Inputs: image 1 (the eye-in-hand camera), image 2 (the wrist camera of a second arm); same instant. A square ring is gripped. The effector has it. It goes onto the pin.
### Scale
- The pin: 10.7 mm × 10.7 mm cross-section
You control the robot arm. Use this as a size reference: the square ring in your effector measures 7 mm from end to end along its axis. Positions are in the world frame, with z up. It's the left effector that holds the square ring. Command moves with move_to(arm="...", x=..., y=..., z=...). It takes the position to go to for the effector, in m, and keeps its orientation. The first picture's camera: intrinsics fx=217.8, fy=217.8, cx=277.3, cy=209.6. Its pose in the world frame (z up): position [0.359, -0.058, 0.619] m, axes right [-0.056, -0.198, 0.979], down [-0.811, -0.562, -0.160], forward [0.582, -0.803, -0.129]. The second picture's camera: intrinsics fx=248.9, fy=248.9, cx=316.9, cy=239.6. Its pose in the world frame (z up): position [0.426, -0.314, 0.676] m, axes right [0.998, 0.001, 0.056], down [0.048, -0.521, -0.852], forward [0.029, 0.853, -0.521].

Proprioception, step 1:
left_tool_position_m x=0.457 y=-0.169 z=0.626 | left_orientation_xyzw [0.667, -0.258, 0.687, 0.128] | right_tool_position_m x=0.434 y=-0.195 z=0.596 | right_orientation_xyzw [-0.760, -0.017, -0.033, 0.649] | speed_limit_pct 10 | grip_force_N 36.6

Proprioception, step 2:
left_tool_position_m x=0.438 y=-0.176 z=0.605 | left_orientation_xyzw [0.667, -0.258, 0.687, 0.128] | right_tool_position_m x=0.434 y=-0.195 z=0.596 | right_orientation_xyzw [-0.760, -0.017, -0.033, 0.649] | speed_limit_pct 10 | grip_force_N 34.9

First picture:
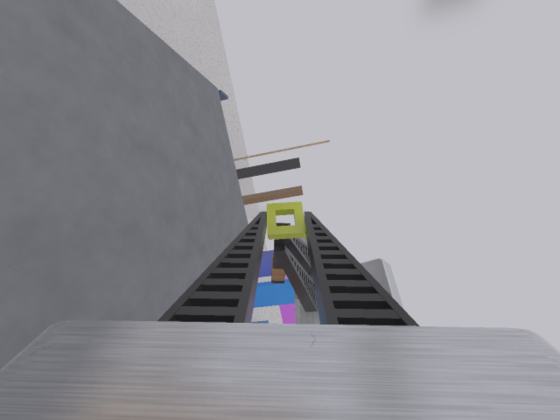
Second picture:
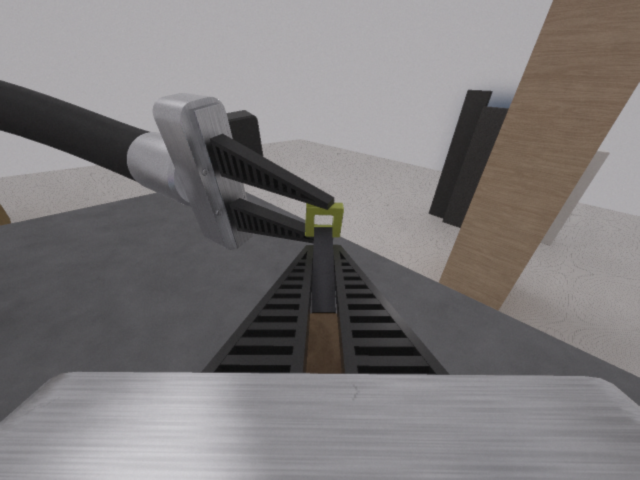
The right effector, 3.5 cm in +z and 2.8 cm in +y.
move_to(arm="right", x=0.434, y=-0.167, z=0.631)
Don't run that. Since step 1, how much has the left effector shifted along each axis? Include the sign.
x=-0.019 y=-0.007 z=-0.021
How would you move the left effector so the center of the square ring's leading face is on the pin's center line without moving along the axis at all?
move_to(arm="left", x=0.438, y=-0.176, z=0.604)
